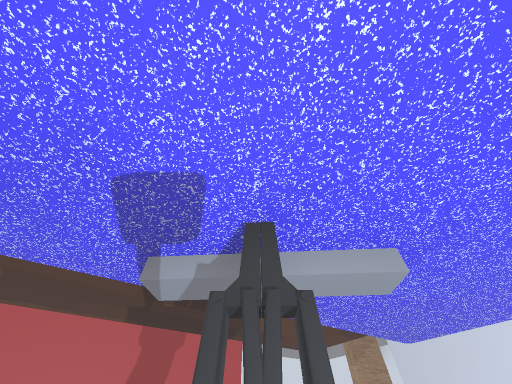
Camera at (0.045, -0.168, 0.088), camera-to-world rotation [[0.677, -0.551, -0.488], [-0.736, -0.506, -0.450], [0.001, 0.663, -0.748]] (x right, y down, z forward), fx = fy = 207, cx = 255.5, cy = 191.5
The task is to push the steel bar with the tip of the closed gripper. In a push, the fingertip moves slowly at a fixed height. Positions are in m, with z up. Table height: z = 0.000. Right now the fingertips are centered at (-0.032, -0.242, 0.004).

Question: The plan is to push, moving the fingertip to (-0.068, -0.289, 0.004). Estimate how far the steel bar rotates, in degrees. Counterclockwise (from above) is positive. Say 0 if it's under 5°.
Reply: 0
